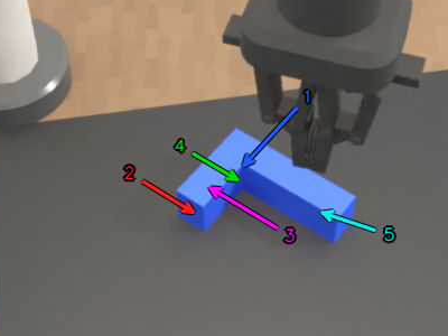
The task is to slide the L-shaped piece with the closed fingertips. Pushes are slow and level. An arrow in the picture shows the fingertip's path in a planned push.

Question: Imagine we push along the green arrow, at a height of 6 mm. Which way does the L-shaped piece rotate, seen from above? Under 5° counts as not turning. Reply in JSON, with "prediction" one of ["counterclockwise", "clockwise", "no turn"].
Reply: {"prediction": "no turn"}
